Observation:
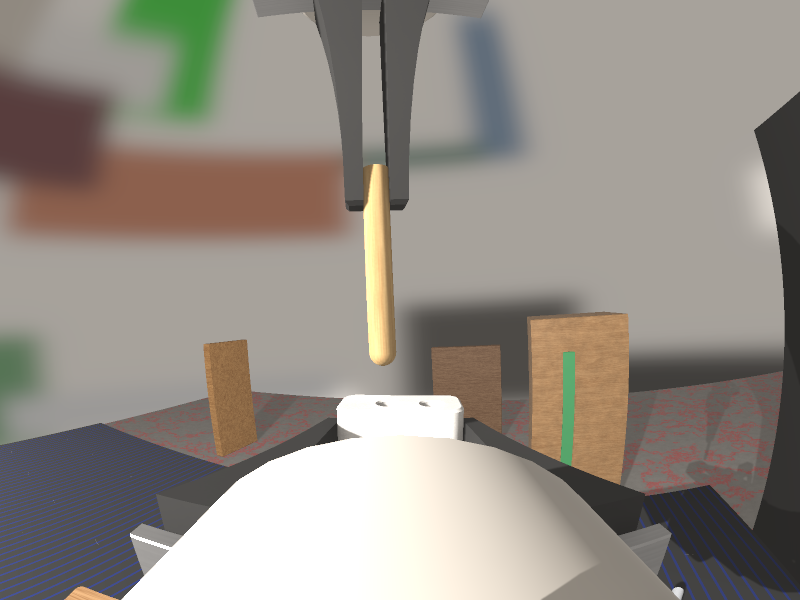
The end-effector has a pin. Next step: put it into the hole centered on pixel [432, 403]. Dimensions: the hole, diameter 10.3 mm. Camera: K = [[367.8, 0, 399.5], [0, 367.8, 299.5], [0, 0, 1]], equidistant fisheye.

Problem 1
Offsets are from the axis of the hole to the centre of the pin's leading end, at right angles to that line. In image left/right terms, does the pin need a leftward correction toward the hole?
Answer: No
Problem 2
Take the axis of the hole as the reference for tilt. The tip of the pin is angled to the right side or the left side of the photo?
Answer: It is angled to the right side.
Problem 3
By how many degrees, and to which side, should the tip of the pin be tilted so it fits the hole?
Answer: 2° to the left
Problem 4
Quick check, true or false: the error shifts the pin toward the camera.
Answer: True
